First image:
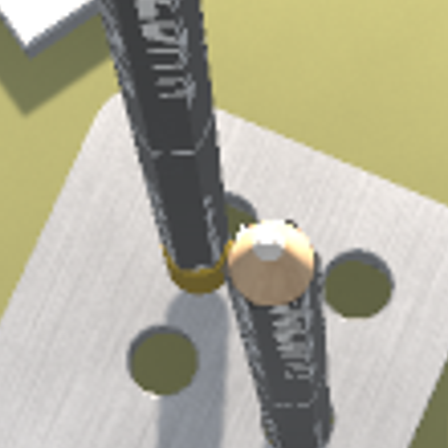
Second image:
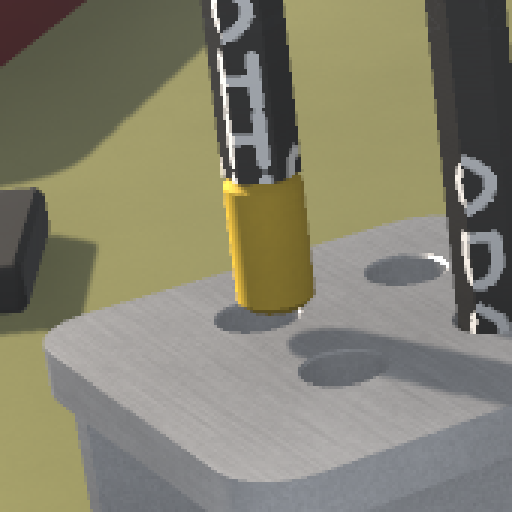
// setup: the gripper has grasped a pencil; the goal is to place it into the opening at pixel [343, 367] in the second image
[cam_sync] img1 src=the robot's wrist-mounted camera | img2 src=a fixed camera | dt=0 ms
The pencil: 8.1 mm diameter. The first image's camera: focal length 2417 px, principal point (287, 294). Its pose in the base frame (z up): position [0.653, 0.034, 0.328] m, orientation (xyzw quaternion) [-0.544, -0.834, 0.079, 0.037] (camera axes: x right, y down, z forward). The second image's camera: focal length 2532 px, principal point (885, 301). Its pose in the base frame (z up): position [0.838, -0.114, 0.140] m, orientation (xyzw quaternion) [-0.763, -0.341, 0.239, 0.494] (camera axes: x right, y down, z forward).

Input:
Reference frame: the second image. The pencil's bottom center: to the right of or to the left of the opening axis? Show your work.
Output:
Bottom at (277, 304), opening at (343, 367)
Gap along the axis ≈ 3.2 mm
Pushed straight in, it lands at (281, 332)
Its miss has a component of 57.8 px to the left
Scale that way ≈ 9.9 px/mm
Offset = 57.8 / 9.9 = 5.8 mm
Answer: left
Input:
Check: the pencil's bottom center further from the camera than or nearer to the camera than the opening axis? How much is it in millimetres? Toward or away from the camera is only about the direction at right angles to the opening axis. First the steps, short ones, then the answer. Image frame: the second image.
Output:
Bottom at (277, 304), opening at (343, 367)
Gap along the axis ≈ 3.2 mm
Pushed straight in, it lands at (281, 332)
Its miss has a component of 42.4 px further from the camera
Scale that way ≈ 3.85 px/mm
Offset = 42.4 / 3.85 = 11.0 mm
Answer: further, 11.0 mm
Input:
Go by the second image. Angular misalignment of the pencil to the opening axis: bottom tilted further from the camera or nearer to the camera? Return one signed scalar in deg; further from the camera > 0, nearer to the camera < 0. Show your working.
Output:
If it were straight, the pencil would be seen about 68° from end-on
It's seen about 69° from end-on
Its rear end leans 69 - 68 = 1° further from the camera, so its bottom points nearer to the camera
Answer: -1
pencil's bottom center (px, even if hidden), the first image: (199, 263)
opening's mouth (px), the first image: (162, 360)
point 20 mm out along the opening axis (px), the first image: (149, 335)
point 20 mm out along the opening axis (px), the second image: (321, 183)
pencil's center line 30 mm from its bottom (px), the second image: (245, 27)
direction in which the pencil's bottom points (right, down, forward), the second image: [0.02, 0.93, 0.38]
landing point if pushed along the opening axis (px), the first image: (201, 268)
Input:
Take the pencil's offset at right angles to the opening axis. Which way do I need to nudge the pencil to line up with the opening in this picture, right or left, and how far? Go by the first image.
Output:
Left, 4.7 mm
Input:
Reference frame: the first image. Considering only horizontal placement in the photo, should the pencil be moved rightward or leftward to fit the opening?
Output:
It should be moved leftward.
